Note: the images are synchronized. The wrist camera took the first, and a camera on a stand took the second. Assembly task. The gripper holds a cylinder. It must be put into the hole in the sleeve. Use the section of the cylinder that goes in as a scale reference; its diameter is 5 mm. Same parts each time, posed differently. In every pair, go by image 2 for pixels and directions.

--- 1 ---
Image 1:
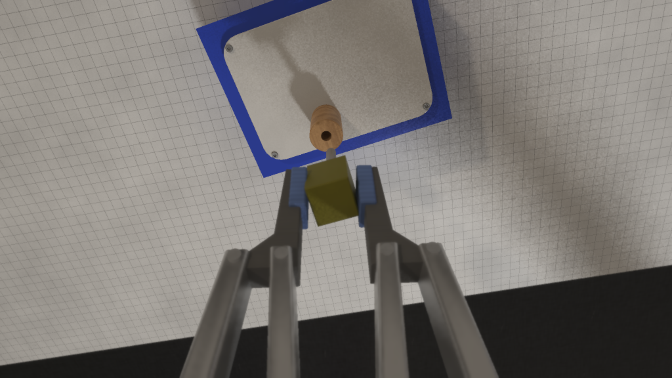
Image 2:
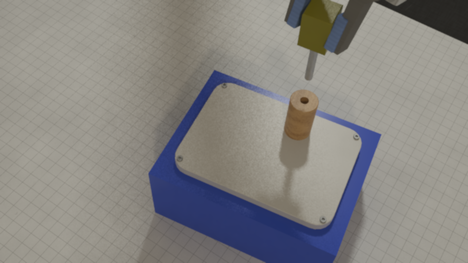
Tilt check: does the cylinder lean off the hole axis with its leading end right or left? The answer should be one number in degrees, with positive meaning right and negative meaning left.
1

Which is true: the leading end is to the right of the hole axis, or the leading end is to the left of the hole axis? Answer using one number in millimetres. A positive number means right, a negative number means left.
-1

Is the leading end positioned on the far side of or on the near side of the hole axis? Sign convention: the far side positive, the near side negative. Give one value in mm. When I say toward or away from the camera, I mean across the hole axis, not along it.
3

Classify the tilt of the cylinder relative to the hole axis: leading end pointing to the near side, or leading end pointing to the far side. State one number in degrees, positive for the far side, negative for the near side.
2

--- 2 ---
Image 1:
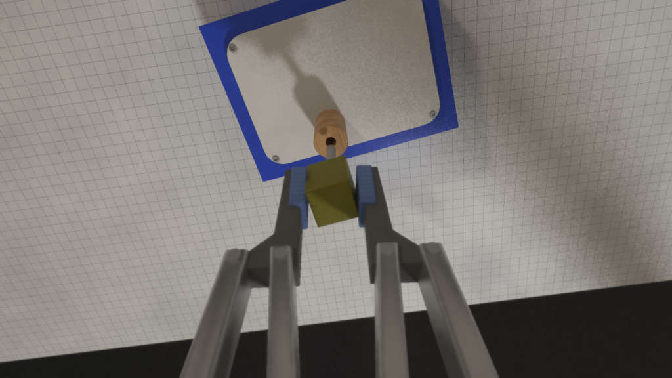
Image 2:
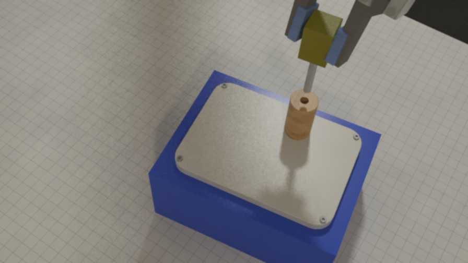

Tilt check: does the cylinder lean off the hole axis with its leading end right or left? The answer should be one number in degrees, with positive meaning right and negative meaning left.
0

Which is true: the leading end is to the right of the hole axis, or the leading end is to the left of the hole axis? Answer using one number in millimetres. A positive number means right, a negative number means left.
0

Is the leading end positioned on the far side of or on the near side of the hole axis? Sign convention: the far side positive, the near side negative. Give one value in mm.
0

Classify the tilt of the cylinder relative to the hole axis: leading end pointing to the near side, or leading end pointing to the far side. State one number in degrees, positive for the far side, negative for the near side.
0
